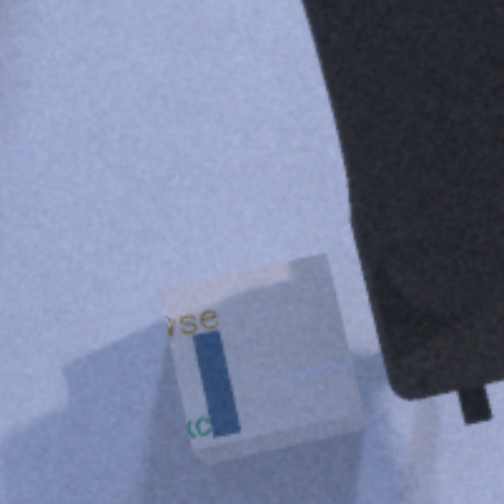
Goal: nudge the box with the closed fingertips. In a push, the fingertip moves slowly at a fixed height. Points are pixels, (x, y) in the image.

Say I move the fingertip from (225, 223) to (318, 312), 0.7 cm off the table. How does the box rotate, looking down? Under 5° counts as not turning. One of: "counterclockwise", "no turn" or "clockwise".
clockwise
